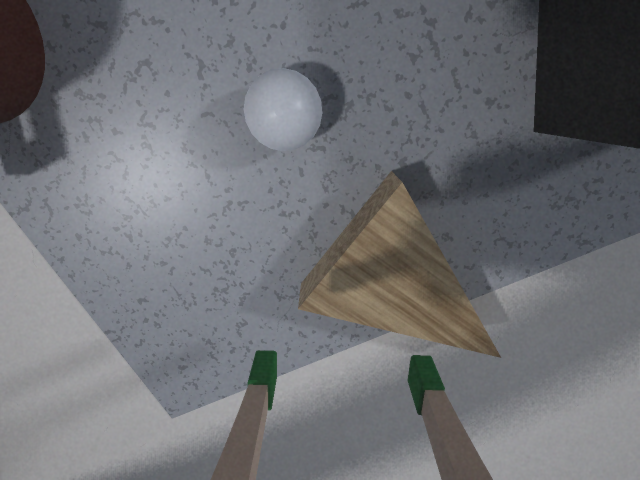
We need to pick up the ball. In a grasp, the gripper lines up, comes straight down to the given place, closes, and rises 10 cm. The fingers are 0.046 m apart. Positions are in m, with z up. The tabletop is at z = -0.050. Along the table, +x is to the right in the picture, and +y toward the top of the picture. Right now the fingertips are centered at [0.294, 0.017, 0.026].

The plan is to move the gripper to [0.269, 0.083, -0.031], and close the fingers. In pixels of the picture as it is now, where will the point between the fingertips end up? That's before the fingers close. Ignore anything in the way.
[280, 152]

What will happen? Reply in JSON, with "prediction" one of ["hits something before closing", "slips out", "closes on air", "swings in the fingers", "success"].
{"prediction": "slips out"}

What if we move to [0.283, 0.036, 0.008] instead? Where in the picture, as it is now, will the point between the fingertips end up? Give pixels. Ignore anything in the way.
[311, 292]

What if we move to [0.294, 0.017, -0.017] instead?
[338, 303]

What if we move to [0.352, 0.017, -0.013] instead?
[467, 309]
